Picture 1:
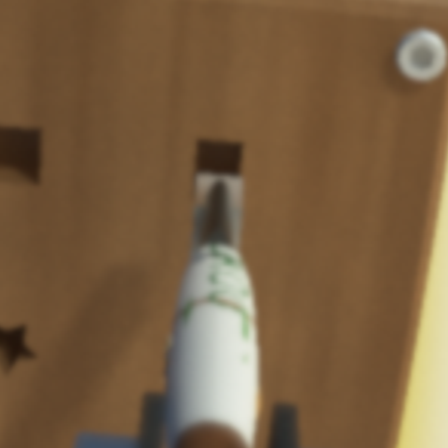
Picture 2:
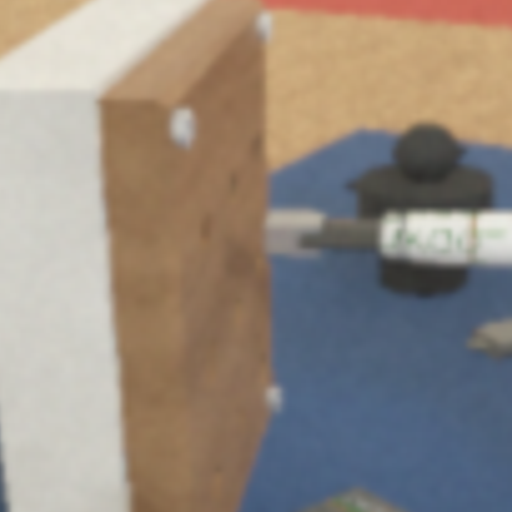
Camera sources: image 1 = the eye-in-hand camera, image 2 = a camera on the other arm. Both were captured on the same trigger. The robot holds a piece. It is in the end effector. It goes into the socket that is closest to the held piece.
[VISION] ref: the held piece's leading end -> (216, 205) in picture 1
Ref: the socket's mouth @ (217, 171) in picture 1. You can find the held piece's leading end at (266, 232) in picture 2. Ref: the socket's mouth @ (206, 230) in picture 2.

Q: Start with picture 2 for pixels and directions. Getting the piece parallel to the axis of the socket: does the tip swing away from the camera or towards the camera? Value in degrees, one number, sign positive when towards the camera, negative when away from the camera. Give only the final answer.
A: 0
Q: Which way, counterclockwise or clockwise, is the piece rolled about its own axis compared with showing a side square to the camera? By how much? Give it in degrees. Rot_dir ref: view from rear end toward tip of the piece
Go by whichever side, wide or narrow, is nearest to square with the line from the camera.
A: Unclear from this view: somewhere between 16° clockwise and 37° counterclockwise. A closer look or another angle would help.
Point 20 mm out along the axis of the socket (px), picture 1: (215, 241)
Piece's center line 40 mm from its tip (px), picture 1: (211, 388)
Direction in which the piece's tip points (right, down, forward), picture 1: [0.05, -0.47, 0.88]
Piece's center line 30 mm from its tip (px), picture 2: (450, 237)
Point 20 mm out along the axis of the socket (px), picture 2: (326, 234)
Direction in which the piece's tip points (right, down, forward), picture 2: [-0.99, -0.05, 0.15]
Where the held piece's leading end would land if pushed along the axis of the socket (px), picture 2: (206, 230)
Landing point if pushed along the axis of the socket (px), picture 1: (217, 171)
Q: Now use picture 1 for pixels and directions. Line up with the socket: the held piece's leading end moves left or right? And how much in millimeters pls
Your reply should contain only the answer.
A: 0 mm
